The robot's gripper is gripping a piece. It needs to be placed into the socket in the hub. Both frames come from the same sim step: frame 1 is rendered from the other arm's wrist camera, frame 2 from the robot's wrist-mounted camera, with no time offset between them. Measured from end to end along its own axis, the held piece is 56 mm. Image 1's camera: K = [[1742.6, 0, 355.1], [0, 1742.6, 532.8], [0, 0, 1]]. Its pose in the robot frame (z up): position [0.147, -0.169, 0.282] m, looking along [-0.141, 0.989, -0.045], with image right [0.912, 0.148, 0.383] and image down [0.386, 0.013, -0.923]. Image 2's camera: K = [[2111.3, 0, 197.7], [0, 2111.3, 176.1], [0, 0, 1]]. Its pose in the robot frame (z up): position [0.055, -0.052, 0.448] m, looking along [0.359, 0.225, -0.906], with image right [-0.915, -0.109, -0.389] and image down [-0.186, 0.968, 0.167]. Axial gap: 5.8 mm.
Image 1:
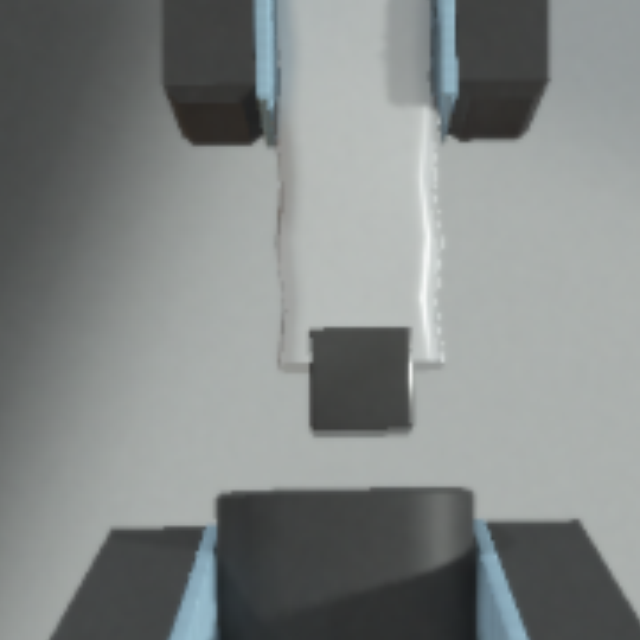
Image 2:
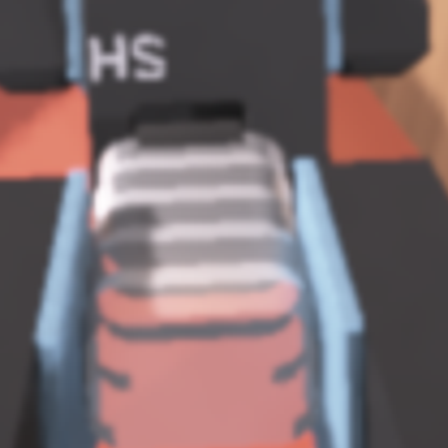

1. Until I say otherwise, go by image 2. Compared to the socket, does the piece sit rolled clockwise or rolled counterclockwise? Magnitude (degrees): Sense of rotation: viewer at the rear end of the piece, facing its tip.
0°
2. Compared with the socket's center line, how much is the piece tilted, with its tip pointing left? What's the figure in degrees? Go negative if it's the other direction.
0
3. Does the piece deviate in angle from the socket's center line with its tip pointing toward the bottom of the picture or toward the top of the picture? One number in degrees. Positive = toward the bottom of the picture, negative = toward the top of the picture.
0
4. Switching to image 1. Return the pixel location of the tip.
[361, 433]
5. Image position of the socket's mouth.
[362, 497]
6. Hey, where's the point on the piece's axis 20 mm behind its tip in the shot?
[357, 215]
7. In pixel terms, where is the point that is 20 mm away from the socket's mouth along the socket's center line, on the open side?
[358, 279]
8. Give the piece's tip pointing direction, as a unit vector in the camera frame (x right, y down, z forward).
[0.02, 1.00, -0.02]
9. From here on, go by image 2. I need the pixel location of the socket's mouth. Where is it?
[191, 159]
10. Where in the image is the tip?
[192, 174]
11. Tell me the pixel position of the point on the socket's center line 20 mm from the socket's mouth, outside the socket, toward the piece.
[194, 215]
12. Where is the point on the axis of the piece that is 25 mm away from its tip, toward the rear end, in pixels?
[195, 250]
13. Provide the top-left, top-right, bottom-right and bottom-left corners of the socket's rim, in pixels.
[132, 107], [245, 102], [249, 211], [138, 216]
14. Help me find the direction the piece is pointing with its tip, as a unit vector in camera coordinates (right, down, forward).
[-0.01, -0.23, 0.97]
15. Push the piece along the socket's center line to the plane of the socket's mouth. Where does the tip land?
[191, 159]
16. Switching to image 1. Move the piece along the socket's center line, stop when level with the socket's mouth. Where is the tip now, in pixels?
[362, 497]
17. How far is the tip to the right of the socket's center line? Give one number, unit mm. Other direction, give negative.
0
